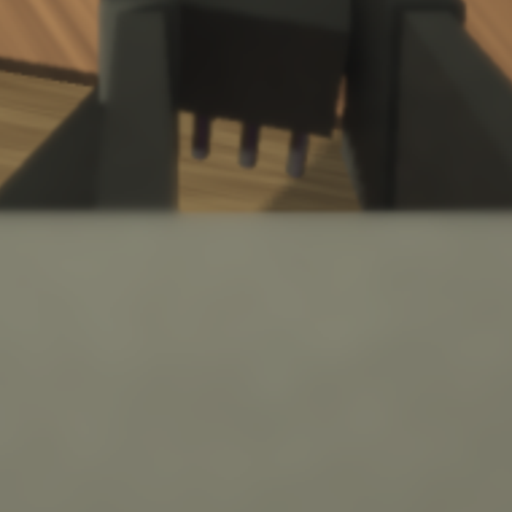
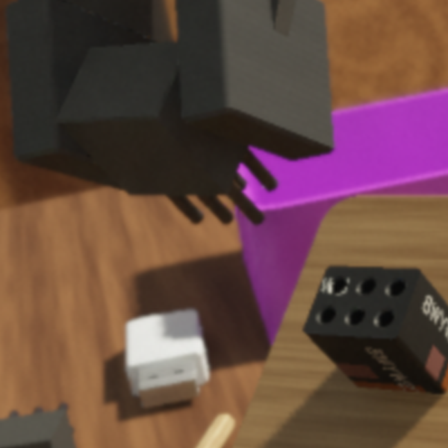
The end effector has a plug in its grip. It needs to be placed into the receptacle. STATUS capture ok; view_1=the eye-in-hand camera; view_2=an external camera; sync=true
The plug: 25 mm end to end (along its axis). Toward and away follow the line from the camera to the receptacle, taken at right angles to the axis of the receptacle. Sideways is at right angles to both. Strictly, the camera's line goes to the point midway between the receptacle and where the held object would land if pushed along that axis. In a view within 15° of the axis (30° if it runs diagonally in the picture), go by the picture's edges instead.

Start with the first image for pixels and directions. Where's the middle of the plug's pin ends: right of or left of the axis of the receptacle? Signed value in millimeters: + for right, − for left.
2.6
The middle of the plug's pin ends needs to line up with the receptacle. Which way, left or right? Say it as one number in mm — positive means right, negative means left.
-2.6
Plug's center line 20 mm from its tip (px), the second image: (145, 106)
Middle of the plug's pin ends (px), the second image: (234, 202)
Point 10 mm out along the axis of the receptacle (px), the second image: (327, 263)
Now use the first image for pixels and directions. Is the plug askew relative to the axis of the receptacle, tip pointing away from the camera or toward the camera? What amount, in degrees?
0°
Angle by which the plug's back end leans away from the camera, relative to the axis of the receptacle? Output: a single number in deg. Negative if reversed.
0
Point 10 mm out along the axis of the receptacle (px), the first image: (215, 261)
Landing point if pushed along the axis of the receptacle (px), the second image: (340, 316)
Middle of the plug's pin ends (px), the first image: (250, 142)
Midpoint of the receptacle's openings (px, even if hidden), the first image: (210, 310)
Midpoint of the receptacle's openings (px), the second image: (360, 301)
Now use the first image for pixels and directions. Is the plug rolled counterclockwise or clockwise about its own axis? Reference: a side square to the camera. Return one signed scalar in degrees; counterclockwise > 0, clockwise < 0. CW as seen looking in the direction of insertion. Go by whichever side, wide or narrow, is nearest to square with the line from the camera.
-2
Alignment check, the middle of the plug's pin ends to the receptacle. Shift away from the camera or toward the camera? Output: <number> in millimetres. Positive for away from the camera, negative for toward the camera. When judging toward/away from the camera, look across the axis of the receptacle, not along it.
-2.6
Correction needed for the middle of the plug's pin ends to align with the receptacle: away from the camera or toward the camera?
Toward
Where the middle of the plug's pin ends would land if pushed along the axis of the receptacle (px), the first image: (234, 293)
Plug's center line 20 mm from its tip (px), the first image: (265, 10)
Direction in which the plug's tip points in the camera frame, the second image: [0.46, 0.44, 0.77]
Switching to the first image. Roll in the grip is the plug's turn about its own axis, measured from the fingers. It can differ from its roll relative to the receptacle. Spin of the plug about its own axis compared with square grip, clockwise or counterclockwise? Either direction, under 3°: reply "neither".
Clockwise
